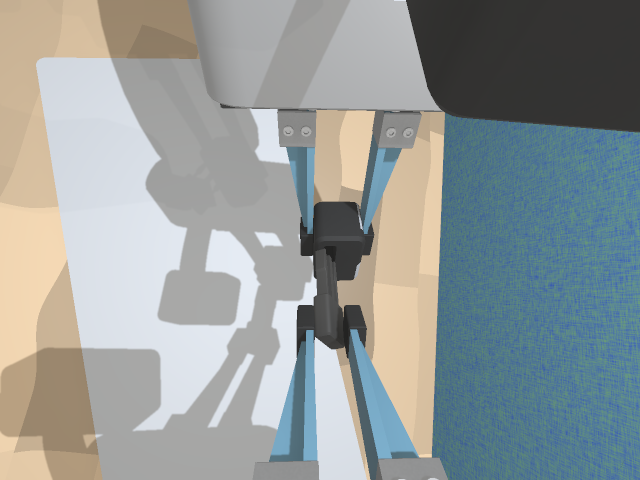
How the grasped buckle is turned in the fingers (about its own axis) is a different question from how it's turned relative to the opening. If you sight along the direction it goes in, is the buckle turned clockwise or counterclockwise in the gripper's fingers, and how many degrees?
Counterclockwise, 25 degrees
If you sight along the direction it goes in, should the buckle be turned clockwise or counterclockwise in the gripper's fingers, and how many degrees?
Clockwise, 25 degrees
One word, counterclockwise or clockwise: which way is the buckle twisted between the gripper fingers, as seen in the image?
counterclockwise
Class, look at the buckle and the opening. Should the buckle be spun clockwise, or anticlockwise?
clockwise
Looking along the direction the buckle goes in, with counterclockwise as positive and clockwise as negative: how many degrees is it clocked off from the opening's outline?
26°
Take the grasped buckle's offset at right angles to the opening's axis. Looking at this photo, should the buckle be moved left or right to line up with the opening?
It should be moved right.
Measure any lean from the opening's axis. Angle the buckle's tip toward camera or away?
away
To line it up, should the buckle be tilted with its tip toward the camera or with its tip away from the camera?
Tilt it 3° with its tip away from the camera.
